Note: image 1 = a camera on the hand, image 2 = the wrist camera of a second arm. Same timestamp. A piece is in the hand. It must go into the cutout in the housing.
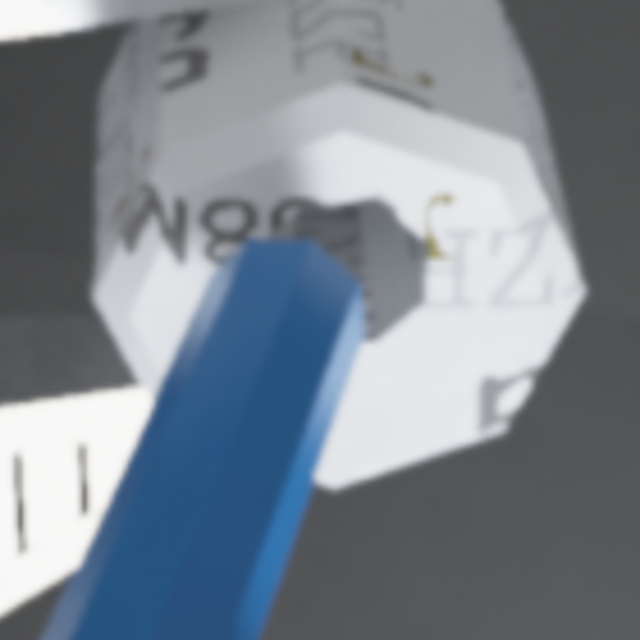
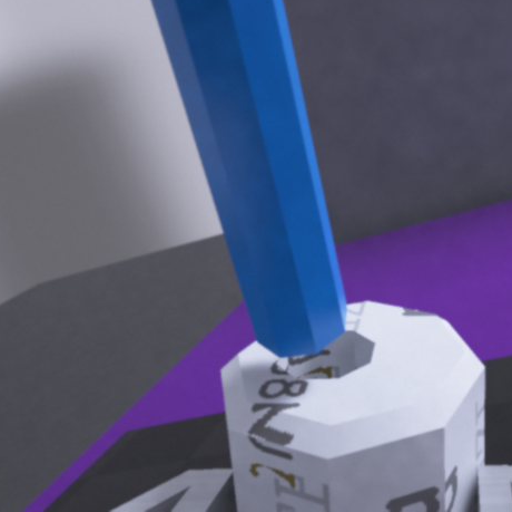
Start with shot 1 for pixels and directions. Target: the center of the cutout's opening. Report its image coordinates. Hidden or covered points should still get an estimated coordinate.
x=341, y=274

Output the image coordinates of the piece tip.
x=288, y=302

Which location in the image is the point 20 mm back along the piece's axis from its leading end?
x=208, y=500

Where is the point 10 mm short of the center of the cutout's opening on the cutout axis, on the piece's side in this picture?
x=353, y=376

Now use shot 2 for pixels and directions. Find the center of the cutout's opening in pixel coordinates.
x=327, y=353

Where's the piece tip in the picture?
x=304, y=328

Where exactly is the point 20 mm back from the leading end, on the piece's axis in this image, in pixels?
x=259, y=154

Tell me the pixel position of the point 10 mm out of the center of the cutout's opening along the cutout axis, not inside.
x=321, y=267

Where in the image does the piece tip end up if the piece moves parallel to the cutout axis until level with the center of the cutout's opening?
x=307, y=370

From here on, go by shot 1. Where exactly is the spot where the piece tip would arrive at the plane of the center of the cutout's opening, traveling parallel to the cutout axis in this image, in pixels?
x=284, y=255

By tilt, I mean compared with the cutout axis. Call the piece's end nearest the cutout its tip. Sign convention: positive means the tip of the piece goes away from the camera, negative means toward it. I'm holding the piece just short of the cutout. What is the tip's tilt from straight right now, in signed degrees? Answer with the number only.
5

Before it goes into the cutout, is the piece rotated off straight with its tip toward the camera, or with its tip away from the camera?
It's rotated with its tip away from the camera.

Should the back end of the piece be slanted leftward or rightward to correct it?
It should be slanted rightward.

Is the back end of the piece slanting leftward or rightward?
It slants leftward.

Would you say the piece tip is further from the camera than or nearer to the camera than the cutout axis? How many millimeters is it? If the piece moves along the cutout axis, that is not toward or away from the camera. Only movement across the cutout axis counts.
Nearer, 2 mm

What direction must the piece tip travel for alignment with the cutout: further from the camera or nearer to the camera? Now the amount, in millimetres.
Further, 2 mm

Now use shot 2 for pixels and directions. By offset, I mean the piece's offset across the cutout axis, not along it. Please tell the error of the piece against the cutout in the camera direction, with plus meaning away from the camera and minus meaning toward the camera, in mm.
-3 mm

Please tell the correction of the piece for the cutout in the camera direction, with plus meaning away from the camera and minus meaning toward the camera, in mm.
+3 mm

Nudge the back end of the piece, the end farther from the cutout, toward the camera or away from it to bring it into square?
Away from it

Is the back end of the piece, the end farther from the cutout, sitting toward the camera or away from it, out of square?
Toward the camera

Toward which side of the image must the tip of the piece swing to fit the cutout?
Left
